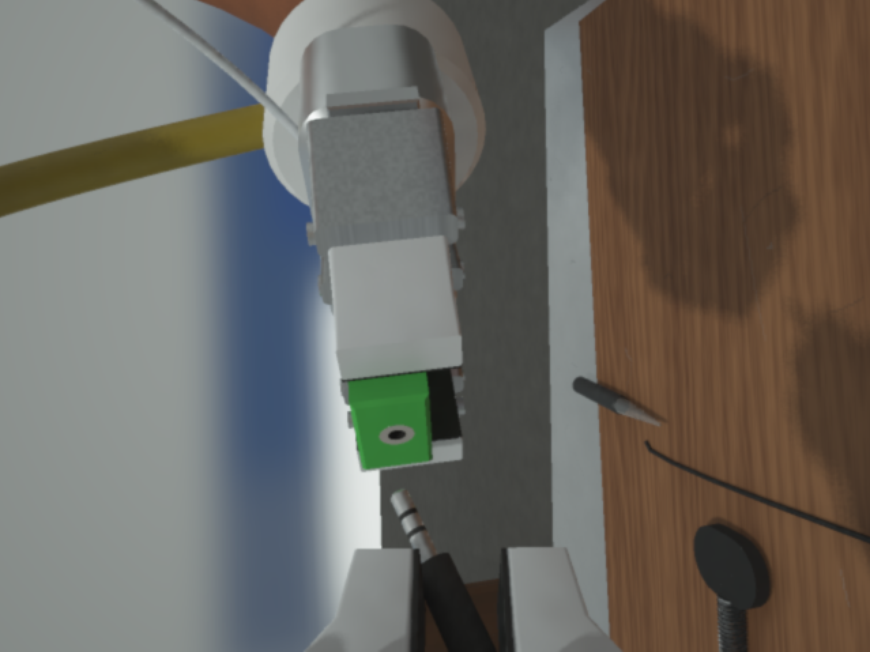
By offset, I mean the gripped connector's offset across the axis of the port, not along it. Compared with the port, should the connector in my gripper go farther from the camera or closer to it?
It should go farther from the camera.
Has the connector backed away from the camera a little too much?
No
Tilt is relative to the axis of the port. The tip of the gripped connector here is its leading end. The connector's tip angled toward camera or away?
toward
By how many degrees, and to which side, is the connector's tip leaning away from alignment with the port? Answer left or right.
19 degrees, left
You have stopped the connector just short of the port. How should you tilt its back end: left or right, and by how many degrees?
Left, 19°
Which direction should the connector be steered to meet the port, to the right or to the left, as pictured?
It should be steered to the right.
